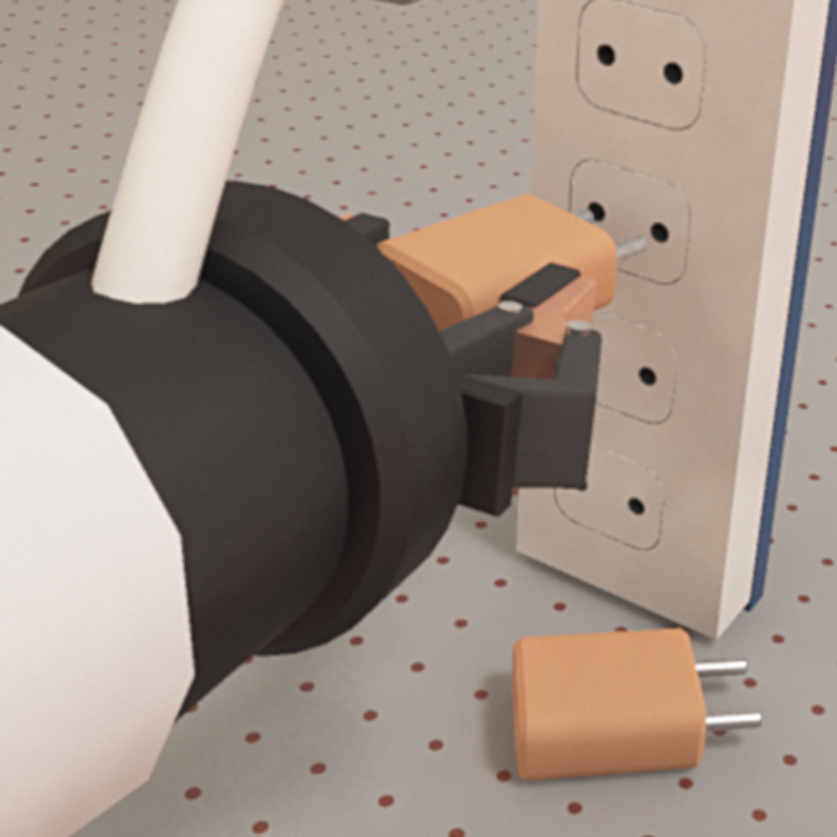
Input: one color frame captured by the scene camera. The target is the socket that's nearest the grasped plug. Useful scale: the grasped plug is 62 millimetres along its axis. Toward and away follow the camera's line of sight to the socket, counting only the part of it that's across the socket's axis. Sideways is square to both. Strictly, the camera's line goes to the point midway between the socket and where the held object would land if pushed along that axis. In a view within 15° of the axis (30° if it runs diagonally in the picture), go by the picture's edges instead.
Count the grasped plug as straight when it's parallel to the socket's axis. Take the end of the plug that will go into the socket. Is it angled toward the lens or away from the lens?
Toward the lens
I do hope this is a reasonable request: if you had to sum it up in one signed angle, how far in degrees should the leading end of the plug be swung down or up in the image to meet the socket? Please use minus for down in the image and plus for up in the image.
+8°
